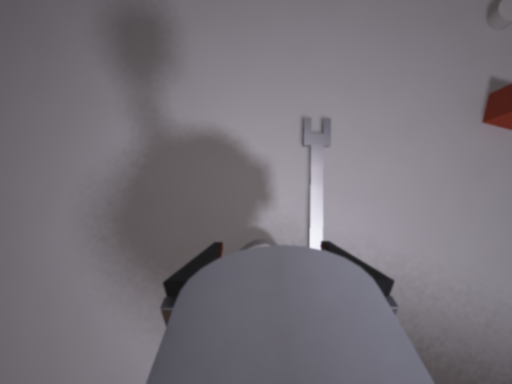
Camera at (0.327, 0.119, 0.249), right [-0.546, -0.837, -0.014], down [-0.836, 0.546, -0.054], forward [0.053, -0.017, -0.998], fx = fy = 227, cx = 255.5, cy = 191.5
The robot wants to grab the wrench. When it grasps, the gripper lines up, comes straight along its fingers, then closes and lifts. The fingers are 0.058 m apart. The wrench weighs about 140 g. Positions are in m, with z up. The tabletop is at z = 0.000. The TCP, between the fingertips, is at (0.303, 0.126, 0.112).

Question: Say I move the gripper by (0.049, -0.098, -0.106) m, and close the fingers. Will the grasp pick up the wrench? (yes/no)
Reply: yes

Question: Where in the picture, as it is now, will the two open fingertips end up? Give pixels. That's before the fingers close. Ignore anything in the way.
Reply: (290, 138) and (343, 137)

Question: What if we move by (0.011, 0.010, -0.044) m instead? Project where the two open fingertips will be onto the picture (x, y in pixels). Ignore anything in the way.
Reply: (214, 230) and (287, 229)

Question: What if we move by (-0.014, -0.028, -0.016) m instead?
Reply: (273, 234) and (360, 233)

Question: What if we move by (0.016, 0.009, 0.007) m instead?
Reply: (192, 230) and (294, 229)

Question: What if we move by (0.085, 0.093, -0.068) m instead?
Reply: (98, 208) and (161, 207)
